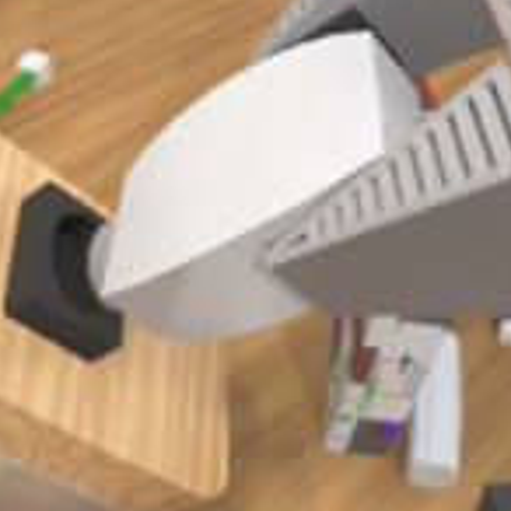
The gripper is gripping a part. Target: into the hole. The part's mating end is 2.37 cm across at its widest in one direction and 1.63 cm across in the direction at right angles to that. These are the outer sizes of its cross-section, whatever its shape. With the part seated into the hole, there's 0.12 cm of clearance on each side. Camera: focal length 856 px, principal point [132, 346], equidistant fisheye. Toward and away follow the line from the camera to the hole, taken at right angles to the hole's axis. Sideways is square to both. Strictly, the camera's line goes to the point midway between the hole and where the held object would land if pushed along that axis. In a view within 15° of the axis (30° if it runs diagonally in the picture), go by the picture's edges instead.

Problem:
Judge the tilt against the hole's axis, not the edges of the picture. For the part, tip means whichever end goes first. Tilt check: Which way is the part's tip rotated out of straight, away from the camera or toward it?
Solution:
The tip is rotated 3° away from the camera.
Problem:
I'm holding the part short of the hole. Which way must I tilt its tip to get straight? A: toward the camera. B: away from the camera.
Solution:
A
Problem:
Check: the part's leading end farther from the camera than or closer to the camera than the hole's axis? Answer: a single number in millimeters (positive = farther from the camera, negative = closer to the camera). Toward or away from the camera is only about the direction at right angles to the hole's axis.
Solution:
4
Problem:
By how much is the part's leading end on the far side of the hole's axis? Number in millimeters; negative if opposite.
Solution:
4
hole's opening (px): [83, 262]
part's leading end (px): [115, 267]
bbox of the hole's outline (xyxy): [50, 212, 115, 314]
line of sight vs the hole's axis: 53 degrees
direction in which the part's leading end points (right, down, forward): [-0.71, 0.32, 0.63]
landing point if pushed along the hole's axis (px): [104, 274]
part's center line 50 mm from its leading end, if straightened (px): [303, 155]
